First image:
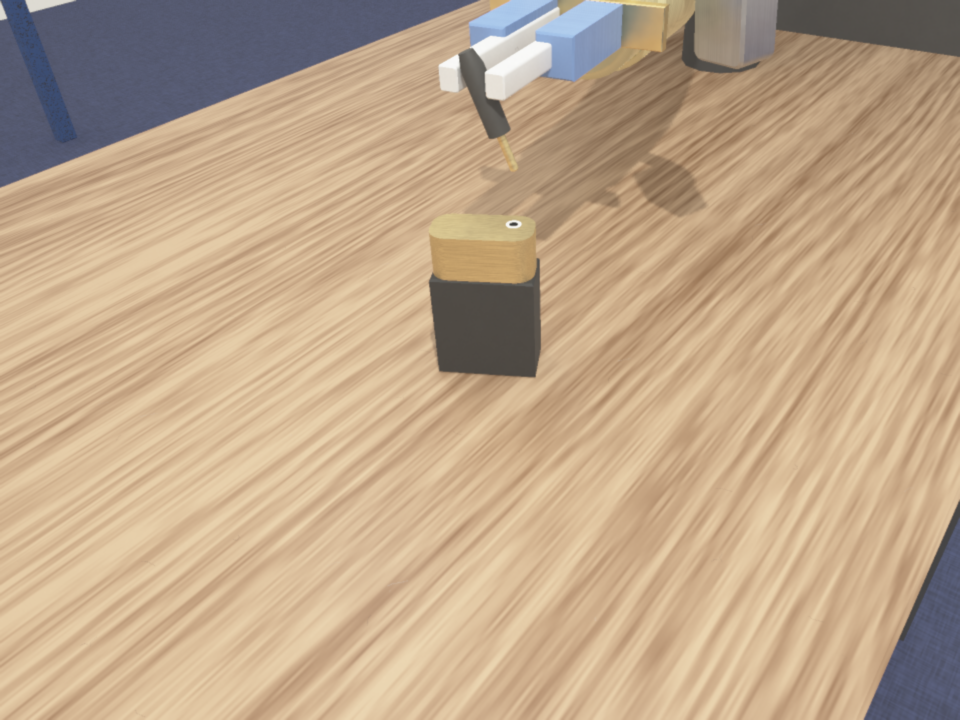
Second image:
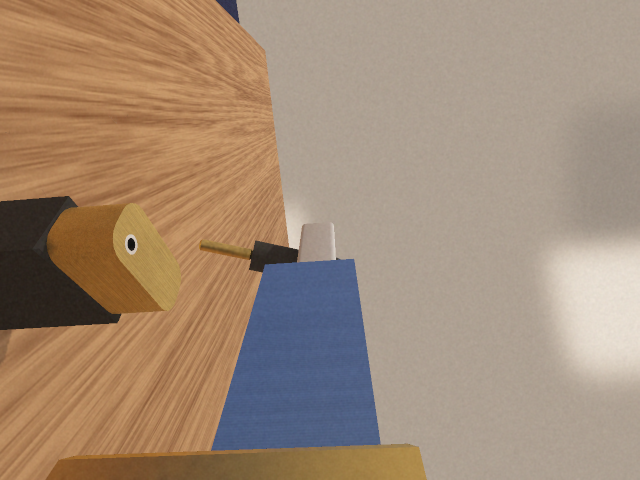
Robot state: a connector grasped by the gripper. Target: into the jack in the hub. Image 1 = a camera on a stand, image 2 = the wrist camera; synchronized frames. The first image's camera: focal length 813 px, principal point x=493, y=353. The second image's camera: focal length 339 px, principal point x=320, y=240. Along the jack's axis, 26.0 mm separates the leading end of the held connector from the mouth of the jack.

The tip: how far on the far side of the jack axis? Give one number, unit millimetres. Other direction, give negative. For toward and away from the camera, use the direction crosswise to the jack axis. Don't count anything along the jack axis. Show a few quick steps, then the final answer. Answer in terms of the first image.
The first image: tip at x=514, y=170, jack at x=513, y=224
The second image: tip at x=199, y=244, jack at x=131, y=244
Let g be the gap along the axis, d the offset away from the first image's camera, and s the offset to the right in the first image
s ≈ 1.5 mm
In the first image it looks 24.2 mm out along the axis: 0.88 g + 0.48 d = 24.2
In the second image it looks 1.6 mm across the axis (down is positive): 0.84 d - 0.55 s = 1.6
Solving: g = 25.9 mm, d = 2.9 mm
Final answer: 2.9
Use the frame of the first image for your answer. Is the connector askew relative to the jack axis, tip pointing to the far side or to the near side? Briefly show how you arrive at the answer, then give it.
If it were straight, the connector would be seen about 65° from end-on
It's seen about 73° from end-on
Its tail end leans 73 - 65 = 8° to the far side, so its tip points to the near side
Final answer: Near side
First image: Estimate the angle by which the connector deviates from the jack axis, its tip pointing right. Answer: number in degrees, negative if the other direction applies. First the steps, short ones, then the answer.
Tip at x=514, y=170
50 mm back along its center line: x=470, y=63
If it were straight, that would be at x=510, y=58
The difference has a component of 40.6 px left
At about 2.38 px/mm, that's 40.6 / 2.38 = 17.1 mm
Its tail end leans asin(17.1 / 50) = 20° that way, so its tip points right
Final answer: 20
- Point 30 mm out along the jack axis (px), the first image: x=511, y=164
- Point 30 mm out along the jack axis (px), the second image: x=214, y=238
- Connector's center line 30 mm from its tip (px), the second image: x=285, y=261
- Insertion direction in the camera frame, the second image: [-1.00, 0.07, 0.05]
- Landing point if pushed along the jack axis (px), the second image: x=126, y=249
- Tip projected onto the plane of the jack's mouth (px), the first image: x=516, y=221
